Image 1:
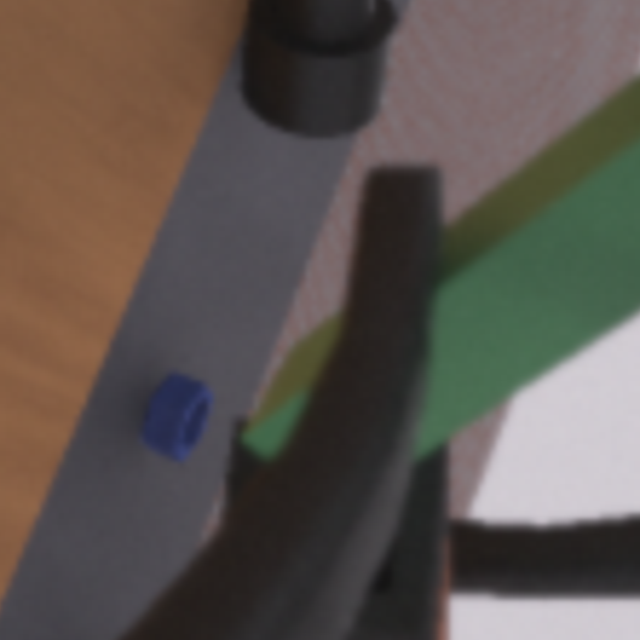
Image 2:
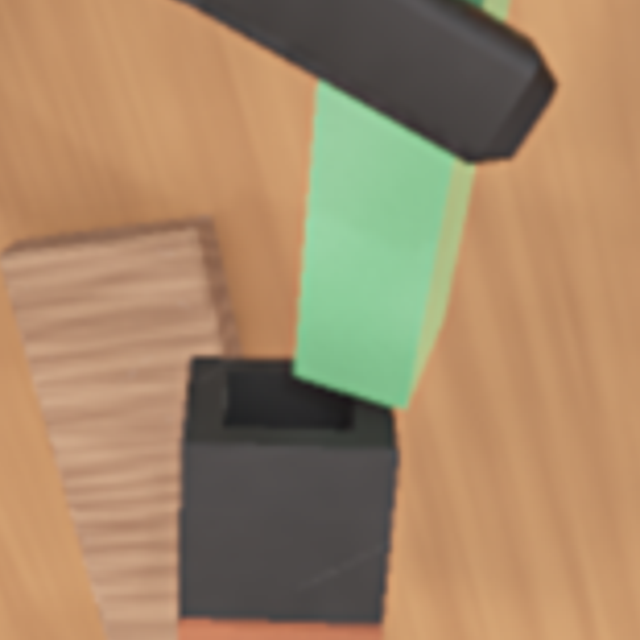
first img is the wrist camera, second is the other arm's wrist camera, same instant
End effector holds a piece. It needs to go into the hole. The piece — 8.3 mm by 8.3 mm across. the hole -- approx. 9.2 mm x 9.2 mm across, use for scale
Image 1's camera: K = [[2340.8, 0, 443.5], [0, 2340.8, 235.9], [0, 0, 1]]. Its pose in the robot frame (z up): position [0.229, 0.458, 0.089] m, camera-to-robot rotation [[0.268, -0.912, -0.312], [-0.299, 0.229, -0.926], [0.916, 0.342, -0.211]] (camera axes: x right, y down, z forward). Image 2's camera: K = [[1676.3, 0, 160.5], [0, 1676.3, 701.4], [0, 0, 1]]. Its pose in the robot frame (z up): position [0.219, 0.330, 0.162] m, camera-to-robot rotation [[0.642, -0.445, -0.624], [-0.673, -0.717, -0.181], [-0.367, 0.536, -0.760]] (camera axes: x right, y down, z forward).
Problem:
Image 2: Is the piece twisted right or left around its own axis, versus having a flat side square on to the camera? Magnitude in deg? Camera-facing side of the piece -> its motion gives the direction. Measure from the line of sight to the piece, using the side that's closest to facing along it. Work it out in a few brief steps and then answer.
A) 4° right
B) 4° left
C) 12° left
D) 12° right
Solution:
Across its tip, its midline runs from [314, 330] to [424, 365]
Square to the camera, that would run from [311, 340] to [427, 355]
So it's rolled about 12° left
Final answer: C
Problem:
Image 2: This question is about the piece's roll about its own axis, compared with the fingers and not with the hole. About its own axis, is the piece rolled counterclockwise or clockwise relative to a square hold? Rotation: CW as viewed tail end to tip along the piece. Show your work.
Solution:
Across its tip, its midline runs from [314, 330] to [424, 365]
Square in the fingers, that would run from [310, 348] to [427, 347]
So it's rolled about 22° clockwise
Final answer: clockwise
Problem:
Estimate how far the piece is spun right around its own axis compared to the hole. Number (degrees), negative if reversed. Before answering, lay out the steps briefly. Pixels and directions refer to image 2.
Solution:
Across its tip, its midline runs from [314, 330] to [424, 365]
Matched to the hole, that would run from [310, 346] to [427, 349]
So it's rolled about 19° left
Final answer: -19
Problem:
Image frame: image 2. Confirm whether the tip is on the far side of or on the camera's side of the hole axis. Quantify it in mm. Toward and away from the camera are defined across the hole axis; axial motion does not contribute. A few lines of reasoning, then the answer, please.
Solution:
Image 2: tip at [369, 348], hole at [289, 399]
Image 1: tip at [313, 428], hole at [329, 525]
Let g be the gap along the axis, d the offset away from image 2's camera, and s the offset to the right in image 2
s ≈ 5.4 mm
In image 2 it looks 3.8 mm out along the axis: 0.9 g + 0.43 d - 0.01 s = 3.8
In image 1 it looks -0.4 mm across the axis (right is positive): -0.96 d + 0.26 s = -0.4
Solving: g = 3.4 mm, d = 1.9 mm
Final answer: 1.9 mm to the far side
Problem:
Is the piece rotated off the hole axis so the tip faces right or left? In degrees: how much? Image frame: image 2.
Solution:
1° left
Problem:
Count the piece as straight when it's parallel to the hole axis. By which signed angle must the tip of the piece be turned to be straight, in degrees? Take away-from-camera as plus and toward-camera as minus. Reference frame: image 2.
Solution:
-30°
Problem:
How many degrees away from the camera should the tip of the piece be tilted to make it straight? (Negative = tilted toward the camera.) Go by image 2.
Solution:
-30°
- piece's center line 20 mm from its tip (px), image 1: [464, 320]
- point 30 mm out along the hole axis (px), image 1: [307, 314]
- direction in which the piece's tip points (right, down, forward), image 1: [-0.50, 0.39, 0.77]
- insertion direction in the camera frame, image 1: [0.00, 0.50, 0.86]
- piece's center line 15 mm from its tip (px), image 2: [389, 206]
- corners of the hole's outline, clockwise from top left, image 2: [227, 370], [351, 374], [356, 431], [223, 427]
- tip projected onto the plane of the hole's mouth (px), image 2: [365, 392]
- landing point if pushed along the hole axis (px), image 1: [315, 449]
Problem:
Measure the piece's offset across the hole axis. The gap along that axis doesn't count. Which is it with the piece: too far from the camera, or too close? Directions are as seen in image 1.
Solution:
Too far from the camera, 5.7 mm.
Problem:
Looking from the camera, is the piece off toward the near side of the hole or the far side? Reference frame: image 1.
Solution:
Far side
